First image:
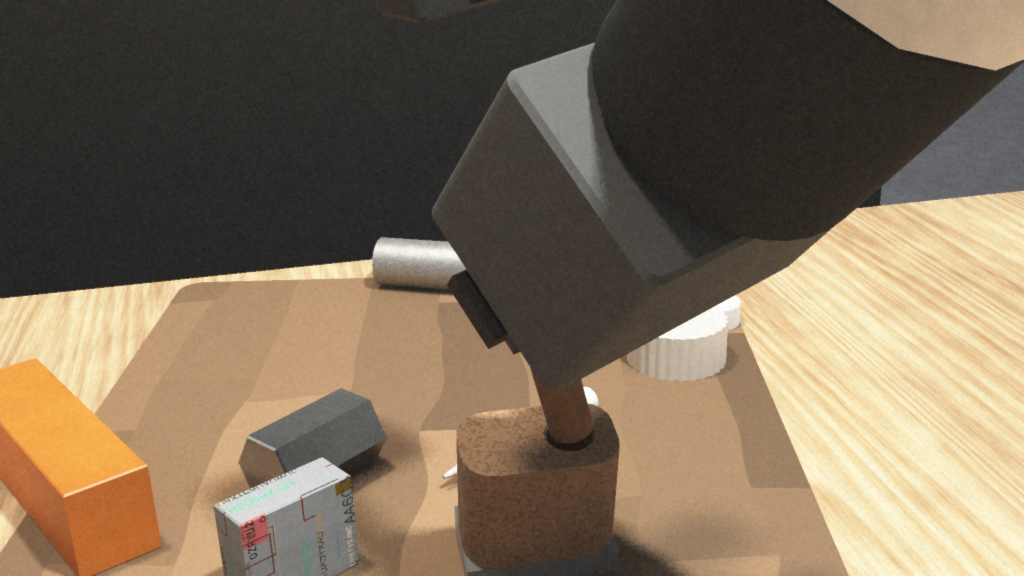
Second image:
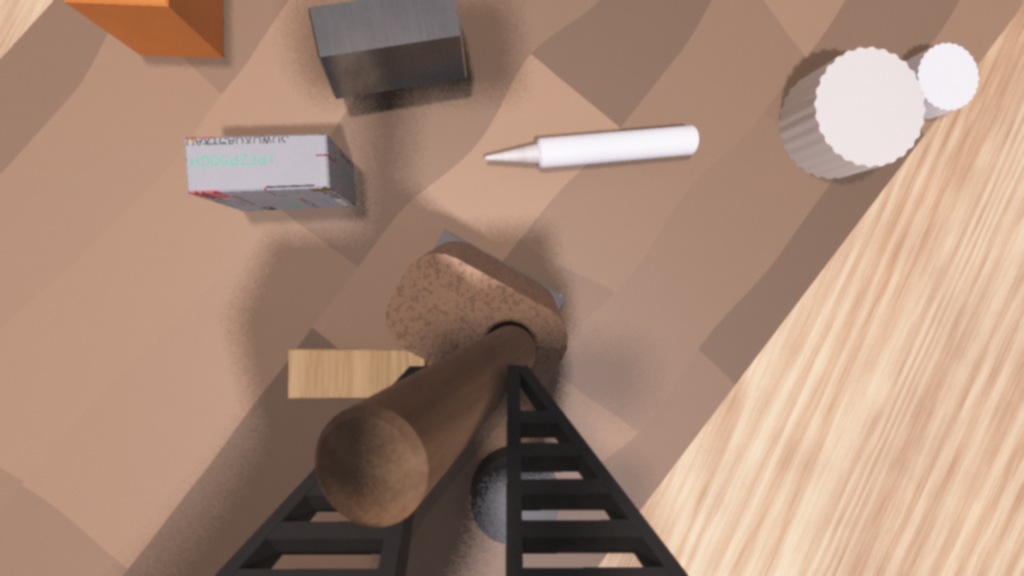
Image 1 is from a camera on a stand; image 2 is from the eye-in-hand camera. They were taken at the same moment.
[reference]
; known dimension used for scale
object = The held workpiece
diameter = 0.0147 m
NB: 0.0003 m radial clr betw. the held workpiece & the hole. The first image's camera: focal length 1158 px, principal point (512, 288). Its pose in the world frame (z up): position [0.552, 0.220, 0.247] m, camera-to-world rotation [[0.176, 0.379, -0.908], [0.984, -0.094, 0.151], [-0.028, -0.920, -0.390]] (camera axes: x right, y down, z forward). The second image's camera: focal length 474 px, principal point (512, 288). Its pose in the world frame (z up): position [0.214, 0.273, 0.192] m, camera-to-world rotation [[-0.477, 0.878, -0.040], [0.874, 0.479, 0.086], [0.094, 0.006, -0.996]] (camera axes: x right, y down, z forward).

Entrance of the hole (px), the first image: (569, 433)
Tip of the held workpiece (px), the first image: (572, 429)
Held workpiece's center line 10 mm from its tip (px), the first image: (565, 407)
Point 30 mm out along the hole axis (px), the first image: (572, 362)
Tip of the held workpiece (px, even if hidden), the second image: (511, 350)
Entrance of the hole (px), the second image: (509, 346)
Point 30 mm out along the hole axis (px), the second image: (508, 385)
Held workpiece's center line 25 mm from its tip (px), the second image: (490, 367)
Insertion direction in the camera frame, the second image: [0.00, -0.18, 0.98]
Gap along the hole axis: 0.2 cm
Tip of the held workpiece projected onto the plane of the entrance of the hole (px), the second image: (511, 348)
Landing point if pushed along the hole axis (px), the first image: (571, 433)

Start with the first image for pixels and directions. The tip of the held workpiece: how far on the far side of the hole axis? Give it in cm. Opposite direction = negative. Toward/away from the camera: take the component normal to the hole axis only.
0.0

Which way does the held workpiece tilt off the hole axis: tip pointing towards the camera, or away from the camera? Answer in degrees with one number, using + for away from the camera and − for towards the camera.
2

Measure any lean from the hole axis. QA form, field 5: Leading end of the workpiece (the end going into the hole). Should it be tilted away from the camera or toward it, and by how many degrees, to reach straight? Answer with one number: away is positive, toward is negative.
-2°

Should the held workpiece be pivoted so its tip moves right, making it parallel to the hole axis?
No

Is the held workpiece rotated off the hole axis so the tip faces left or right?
Right

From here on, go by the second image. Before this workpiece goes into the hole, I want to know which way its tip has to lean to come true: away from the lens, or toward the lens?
Toward the lens
